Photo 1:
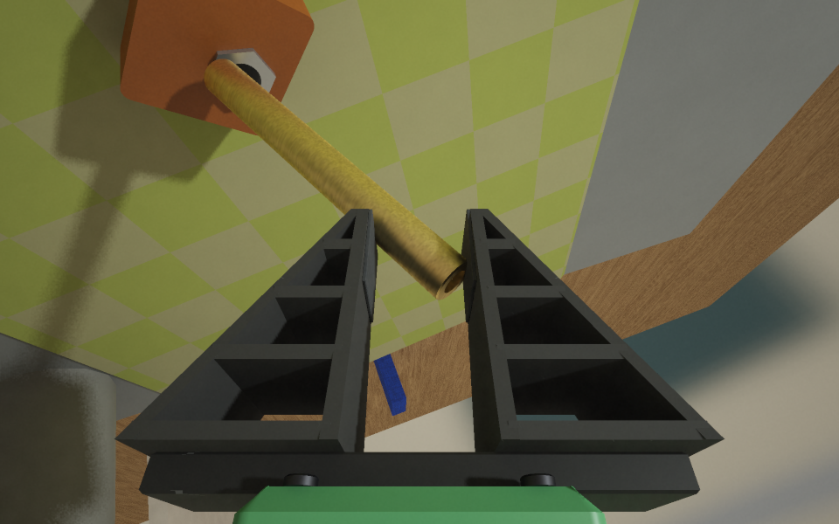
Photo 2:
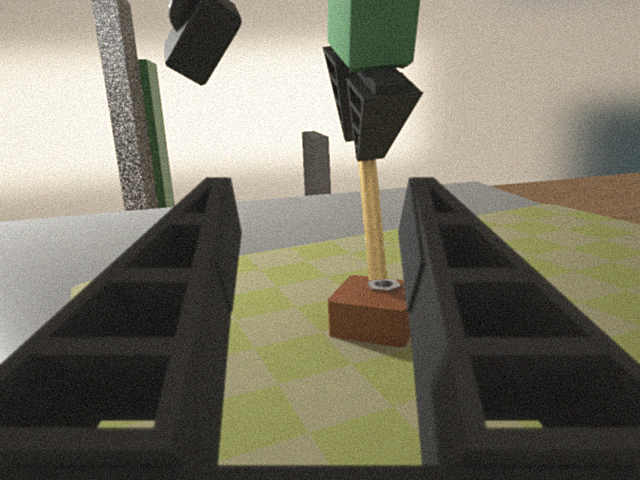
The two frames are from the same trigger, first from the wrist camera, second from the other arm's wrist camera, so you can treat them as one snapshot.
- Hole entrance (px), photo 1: [242, 80]
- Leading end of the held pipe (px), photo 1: [222, 77]
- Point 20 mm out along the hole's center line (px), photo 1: [251, 115]
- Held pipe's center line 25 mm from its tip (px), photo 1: [266, 116]
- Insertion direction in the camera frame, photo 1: [-0.36, -0.77, 0.52]
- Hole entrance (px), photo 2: [384, 283]
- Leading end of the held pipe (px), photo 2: [378, 279]
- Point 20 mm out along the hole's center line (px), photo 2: [383, 254]
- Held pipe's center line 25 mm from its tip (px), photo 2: [374, 240]
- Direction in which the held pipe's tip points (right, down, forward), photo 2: [0.08, 0.99, -0.11]
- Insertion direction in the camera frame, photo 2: [0.04, 0.96, 0.29]
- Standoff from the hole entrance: 6 mm
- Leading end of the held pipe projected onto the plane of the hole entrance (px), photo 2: [378, 287]
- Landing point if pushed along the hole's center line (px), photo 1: [219, 67]

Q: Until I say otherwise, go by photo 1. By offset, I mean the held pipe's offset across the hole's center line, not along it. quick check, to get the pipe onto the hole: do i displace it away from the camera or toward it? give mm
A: away from the camera, 5 mm

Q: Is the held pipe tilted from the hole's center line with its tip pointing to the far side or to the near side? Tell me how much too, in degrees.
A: 0°

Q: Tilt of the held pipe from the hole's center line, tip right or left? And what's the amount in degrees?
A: 24° left

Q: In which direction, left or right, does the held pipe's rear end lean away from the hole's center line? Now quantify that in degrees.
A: 24° right

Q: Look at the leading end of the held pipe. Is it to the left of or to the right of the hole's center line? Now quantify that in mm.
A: 6 mm left

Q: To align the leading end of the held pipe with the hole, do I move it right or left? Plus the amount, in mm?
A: 6 mm right

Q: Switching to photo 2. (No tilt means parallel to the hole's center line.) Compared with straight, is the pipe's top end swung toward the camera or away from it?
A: The top end is swung away from the camera.

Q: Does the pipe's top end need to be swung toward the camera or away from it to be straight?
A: The top end needs to be swung toward the camera.

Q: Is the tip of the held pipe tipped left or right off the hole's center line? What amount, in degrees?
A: 5° right

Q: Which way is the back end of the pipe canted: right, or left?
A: It's canted left.
